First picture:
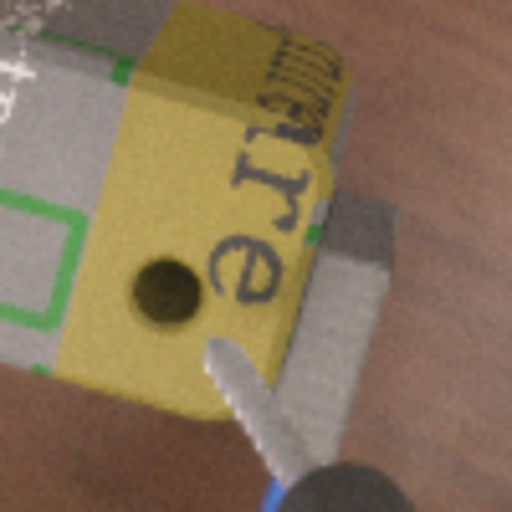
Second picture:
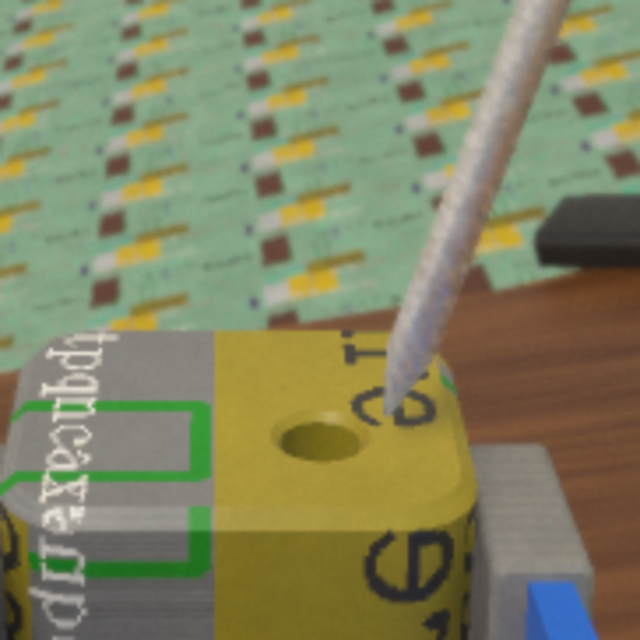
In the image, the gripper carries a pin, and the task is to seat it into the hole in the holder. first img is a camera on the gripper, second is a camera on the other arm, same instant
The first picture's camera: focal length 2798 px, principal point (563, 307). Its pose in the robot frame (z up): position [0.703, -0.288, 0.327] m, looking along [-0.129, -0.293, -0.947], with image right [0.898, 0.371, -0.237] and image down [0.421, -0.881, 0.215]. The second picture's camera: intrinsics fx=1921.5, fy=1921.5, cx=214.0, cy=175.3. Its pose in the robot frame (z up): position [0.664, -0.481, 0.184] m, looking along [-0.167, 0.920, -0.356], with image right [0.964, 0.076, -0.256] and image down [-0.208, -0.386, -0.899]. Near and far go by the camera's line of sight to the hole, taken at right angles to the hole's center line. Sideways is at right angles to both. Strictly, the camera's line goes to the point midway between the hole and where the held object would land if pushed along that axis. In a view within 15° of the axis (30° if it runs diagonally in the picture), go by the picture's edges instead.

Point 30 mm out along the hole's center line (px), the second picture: (330, 23)
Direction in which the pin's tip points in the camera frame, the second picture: [-0.31, 0.91, 0.28]
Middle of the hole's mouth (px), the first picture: (167, 294)
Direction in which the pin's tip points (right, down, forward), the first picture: [-0.32, -0.30, 0.90]
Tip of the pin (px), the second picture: (386, 415)
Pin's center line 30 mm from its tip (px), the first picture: (299, 470)

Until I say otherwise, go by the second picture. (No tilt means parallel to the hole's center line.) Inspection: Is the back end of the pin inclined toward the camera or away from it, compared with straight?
The back end is inclined 7° away from the camera.
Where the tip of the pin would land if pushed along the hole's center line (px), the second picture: (385, 447)
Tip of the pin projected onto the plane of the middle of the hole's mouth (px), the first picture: (213, 328)
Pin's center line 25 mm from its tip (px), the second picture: (515, 76)
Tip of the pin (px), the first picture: (210, 338)
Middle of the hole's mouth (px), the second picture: (320, 435)

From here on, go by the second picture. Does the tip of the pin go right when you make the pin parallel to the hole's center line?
Yes

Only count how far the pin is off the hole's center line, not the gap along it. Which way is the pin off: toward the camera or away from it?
Toward the camera, 1 mm.

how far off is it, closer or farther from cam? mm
closer, 1 mm
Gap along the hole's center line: 3 mm

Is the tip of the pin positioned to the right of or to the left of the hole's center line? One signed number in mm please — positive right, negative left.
4

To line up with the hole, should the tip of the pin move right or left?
Left

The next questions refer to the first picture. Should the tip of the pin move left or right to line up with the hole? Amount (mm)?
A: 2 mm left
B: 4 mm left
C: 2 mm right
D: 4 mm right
B

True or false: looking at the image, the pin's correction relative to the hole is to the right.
False

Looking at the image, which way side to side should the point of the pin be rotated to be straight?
Right
